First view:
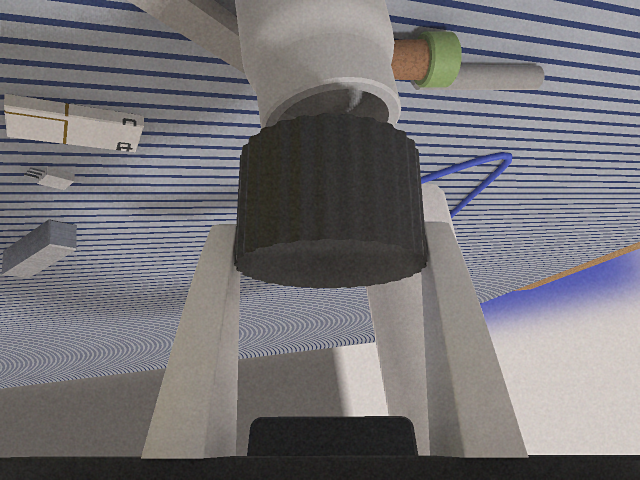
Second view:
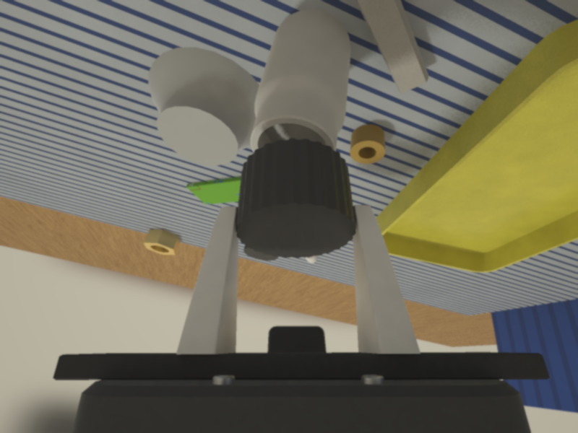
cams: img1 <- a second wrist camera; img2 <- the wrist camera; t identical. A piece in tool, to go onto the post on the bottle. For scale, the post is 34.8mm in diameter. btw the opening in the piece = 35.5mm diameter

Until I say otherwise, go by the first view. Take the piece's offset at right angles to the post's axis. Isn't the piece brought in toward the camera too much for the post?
Yes
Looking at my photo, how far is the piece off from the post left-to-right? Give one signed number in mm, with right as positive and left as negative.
-2.3 mm
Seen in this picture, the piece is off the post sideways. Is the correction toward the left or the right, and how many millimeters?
Toward the right, 2.3 mm
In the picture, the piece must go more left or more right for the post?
More right
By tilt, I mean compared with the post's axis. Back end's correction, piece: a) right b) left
a
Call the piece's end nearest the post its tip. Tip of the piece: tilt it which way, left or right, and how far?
9° to the left
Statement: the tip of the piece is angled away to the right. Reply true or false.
true
